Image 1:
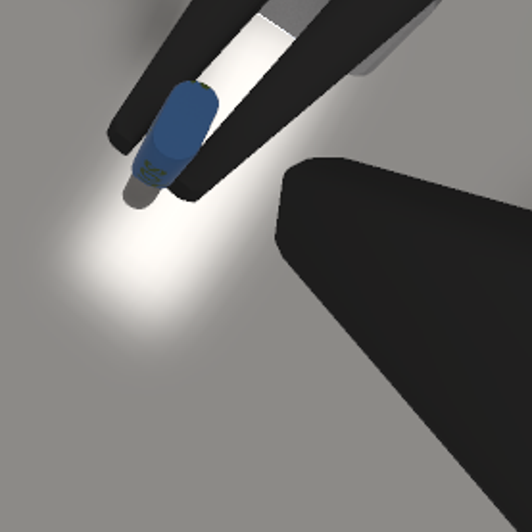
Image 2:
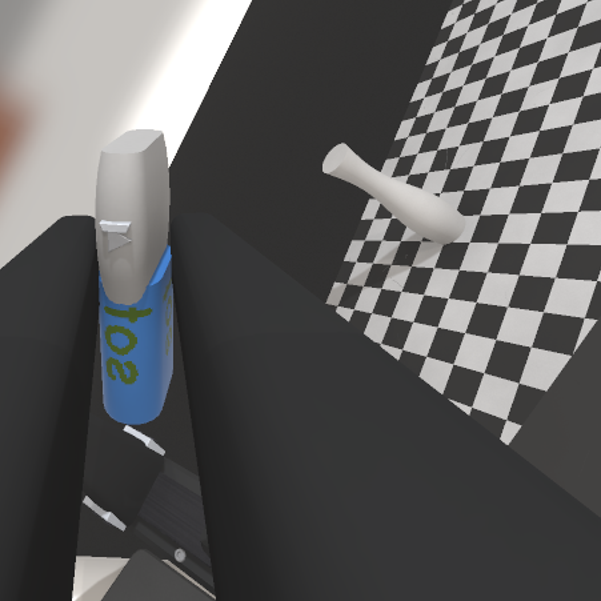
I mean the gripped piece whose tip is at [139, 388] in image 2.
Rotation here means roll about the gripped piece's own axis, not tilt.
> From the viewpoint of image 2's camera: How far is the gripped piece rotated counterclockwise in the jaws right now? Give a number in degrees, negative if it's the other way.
-14.2
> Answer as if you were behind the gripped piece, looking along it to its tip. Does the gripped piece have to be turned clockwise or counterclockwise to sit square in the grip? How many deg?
counterclockwise, 14.2°
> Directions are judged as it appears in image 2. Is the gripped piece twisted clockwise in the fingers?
yes
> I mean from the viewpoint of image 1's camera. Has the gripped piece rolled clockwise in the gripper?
no
